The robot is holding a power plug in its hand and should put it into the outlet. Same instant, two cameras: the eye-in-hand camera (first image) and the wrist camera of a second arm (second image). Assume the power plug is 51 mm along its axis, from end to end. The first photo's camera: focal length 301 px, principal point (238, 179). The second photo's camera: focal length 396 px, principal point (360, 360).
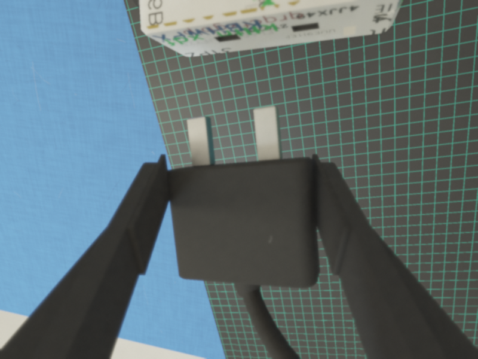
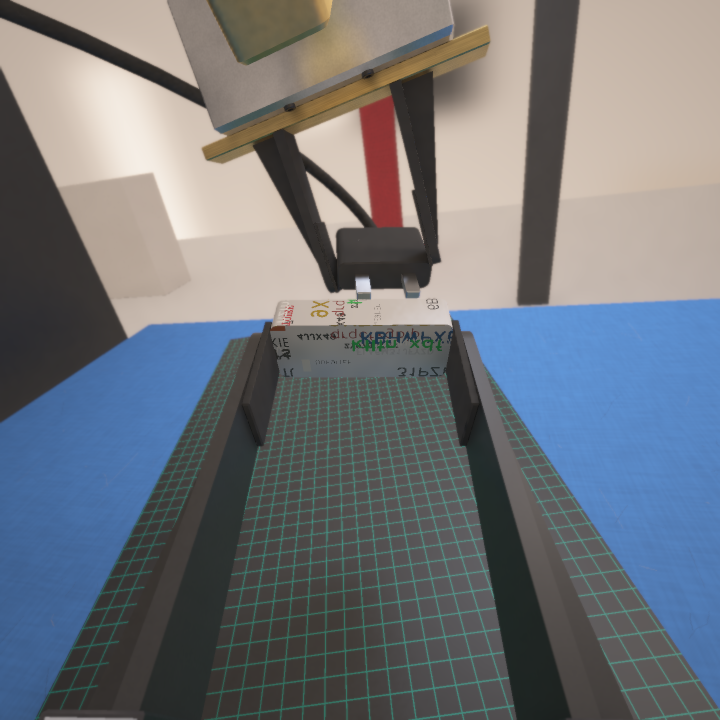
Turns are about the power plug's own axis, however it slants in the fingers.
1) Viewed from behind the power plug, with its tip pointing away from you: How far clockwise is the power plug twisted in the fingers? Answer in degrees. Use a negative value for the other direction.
-21

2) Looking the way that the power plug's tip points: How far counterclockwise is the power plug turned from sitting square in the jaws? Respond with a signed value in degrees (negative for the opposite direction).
21

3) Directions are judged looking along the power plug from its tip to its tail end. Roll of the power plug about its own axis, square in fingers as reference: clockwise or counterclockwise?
Clockwise

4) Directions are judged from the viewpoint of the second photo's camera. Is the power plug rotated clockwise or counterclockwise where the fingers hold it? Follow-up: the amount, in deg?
Clockwise, 21°
